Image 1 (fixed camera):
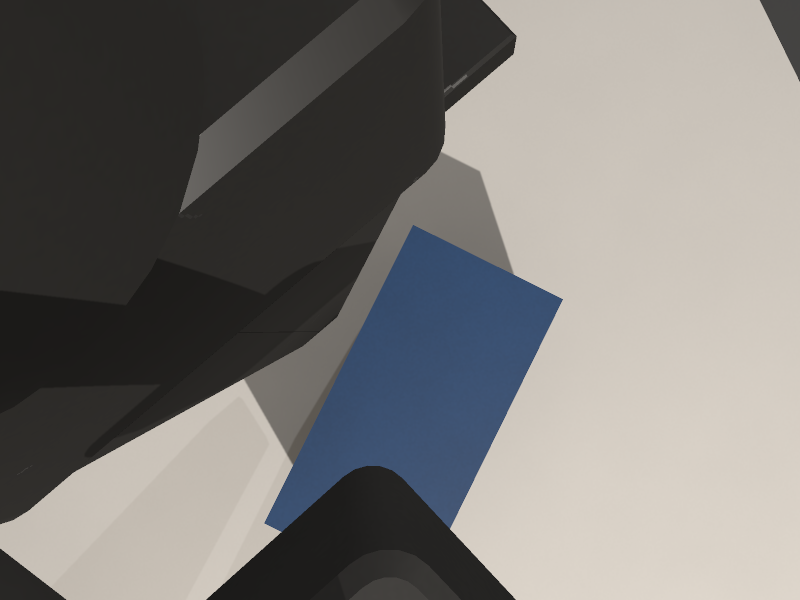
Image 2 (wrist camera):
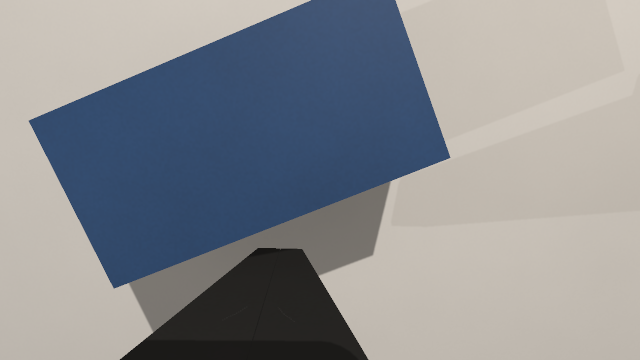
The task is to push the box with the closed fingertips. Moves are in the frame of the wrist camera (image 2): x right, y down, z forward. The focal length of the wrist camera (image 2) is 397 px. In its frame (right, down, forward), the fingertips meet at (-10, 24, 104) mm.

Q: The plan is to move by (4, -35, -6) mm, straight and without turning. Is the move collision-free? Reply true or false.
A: false

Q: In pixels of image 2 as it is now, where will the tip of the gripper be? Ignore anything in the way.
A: (294, 138)

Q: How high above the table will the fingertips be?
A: 32 mm
